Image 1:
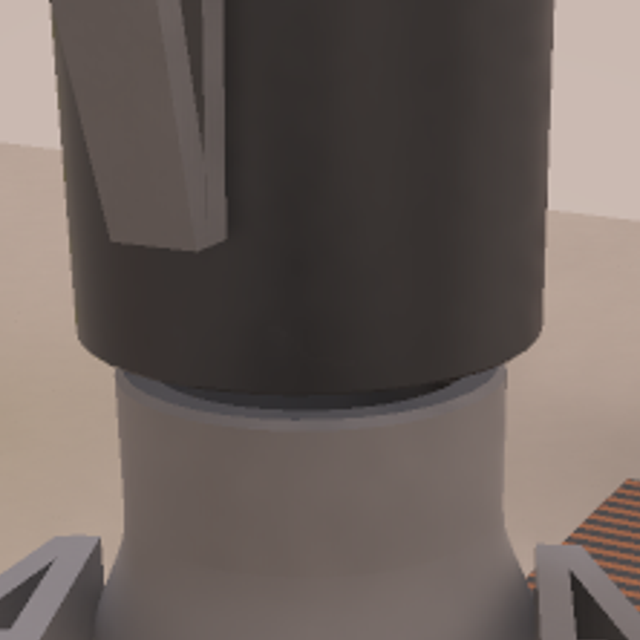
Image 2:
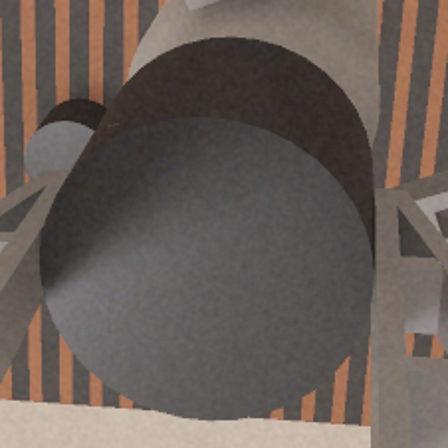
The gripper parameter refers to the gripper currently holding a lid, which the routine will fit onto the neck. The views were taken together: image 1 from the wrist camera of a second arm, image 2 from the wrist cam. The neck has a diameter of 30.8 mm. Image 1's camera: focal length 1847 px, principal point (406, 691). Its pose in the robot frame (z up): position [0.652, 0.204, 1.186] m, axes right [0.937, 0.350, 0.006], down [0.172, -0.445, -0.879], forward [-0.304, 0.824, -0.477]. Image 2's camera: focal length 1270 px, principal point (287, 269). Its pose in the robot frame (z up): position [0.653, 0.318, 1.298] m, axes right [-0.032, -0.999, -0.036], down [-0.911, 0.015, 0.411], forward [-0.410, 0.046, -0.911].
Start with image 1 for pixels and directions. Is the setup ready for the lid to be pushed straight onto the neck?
Yes. It's lined up and straight, so slide it straight on.
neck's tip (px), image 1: (311, 359)
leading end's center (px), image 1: (310, 325)
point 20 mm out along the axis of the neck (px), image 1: (305, 95)
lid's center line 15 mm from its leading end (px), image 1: (306, 127)
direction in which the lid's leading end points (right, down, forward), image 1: [0.00, 0.89, 0.45]
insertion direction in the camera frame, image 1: [0.00, 0.89, 0.45]
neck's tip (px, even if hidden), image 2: (236, 165)
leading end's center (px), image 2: (234, 172)
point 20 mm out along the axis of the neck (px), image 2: (220, 224)
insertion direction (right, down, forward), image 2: [0.06, -0.42, 0.90]
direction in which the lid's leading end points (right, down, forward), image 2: [0.06, -0.42, 0.90]
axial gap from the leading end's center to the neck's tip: 2.8 mm
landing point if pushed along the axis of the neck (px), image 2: (236, 165)
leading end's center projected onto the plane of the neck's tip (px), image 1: (311, 359)
